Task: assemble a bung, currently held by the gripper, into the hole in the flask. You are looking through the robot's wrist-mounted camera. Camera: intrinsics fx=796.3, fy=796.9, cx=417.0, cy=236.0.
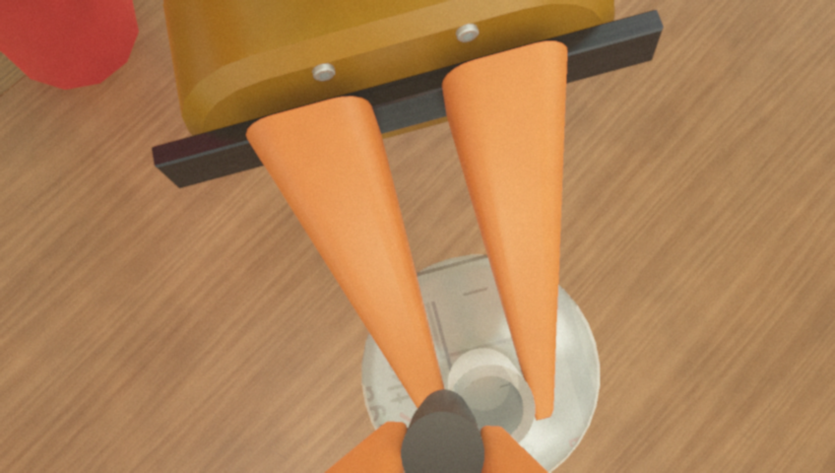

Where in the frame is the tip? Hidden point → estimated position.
x=444, y=414

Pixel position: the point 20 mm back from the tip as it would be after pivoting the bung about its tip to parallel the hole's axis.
x=443, y=432

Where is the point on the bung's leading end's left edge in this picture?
x=419, y=413

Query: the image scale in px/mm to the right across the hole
4.9

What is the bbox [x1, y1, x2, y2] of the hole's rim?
[459, 376, 523, 440]

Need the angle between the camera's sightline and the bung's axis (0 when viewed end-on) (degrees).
9

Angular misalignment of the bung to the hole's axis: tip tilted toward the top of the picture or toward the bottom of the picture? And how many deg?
0°

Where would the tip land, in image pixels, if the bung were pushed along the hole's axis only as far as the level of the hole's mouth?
x=444, y=413

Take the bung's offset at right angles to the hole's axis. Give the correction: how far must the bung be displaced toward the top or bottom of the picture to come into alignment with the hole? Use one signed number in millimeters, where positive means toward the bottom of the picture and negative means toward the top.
-1.2 mm

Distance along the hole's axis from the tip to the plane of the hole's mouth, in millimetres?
Unclear when looking along the axis: about 0 to 15 mm. A side view would help.

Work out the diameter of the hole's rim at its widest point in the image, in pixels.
65

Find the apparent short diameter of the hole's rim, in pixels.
64

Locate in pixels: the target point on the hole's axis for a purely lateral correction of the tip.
x=491, y=408

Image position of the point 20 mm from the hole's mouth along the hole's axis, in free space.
x=497, y=426
